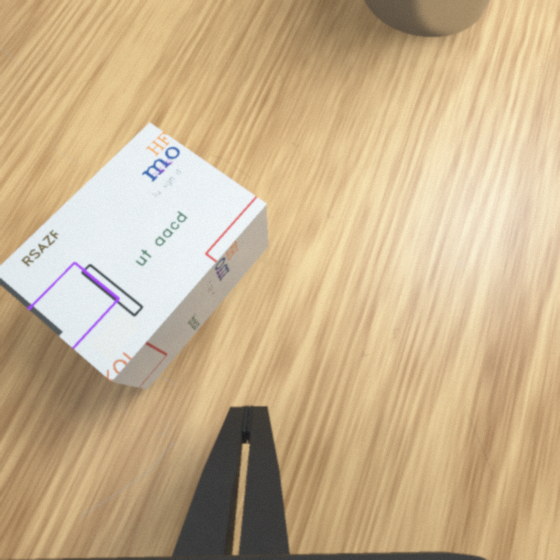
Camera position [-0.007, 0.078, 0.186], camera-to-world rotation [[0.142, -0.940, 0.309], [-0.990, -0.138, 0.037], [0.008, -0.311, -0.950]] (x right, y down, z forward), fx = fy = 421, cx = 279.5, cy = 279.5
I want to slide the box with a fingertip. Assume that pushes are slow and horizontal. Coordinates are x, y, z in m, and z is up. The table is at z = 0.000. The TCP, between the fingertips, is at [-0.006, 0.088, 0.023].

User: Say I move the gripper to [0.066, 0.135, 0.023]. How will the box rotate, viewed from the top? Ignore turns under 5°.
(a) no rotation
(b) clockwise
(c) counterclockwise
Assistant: c
